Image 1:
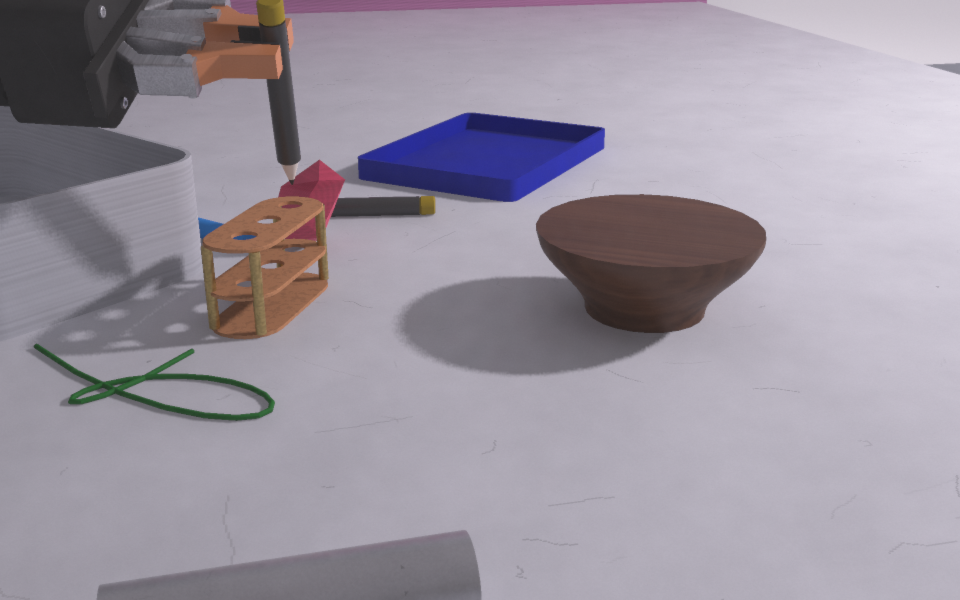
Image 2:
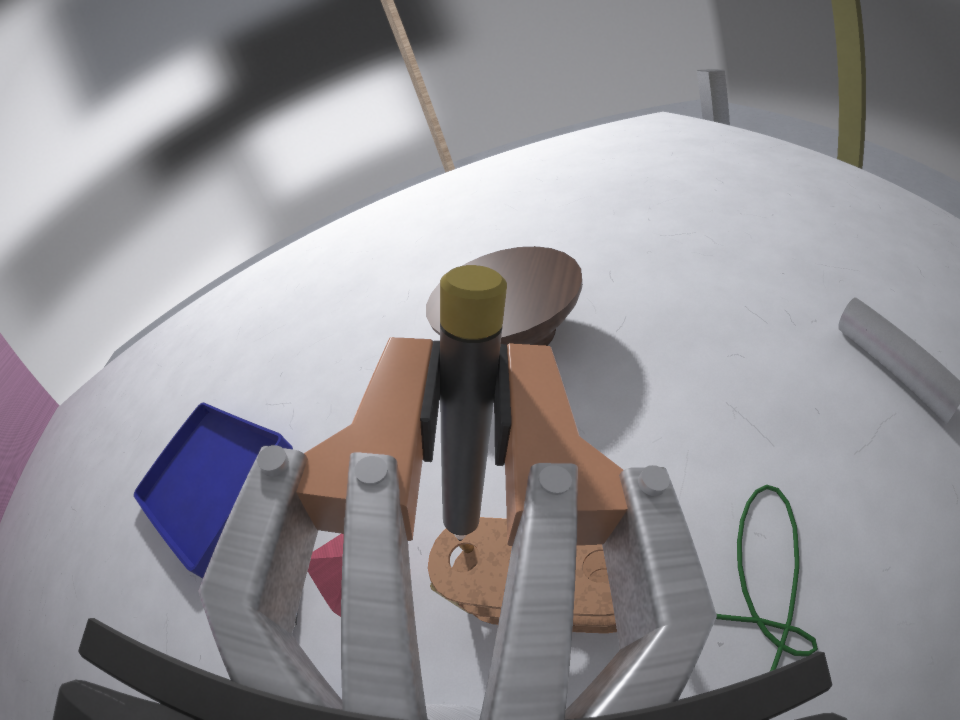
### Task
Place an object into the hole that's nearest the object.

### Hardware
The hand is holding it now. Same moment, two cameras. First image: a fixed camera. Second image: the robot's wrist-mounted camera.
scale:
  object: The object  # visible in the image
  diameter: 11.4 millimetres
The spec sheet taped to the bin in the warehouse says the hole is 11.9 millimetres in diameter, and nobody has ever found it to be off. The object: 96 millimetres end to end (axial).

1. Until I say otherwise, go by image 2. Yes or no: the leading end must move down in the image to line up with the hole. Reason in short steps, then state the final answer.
Leading end at (460, 539), hole at (463, 557)
Gap along the axis ≈ 11.2 mm
Pushed straight in, it lands at (470, 551)
Its miss has a component of 5.6 px up in the image
Scale that way ≈ 2.5 px/mm
Offset = 5.6 / 2.5 = 2.2 mm
Answer: yes

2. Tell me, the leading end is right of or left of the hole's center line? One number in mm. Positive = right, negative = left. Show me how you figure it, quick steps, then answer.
Leading end at (460, 539), hole at (463, 557)
Gap along the axis ≈ 11.2 mm
Pushed straight in, it lands at (470, 551)
Its miss has a component of 6.7 px right
Scale that way ≈ 2.64 px/mm
Offset = 6.7 / 2.64 = 2.5 mm
Answer: +2.5

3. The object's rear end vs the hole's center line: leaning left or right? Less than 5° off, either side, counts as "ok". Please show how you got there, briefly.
Leading end at (460, 539)
50 mm back along its center line: (464, 451)
If it were straight, that would be at (393, 461)
The difference has a component of 66.1 px right
At about 3.81 px/mm, that's 66.1 / 3.81 = 17.3 mm
Its rear end leans asin(17.3 / 50) = 20° that way, so its leading end points left
Answer: right

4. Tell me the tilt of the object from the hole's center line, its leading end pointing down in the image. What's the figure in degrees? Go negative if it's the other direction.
+3
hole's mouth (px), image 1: (290, 204)
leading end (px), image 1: (292, 184)
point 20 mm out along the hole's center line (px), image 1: (287, 165)
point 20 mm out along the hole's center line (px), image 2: (443, 536)
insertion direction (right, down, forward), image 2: [0.28, 0.70, 0.65]
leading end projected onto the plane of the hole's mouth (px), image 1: (293, 206)
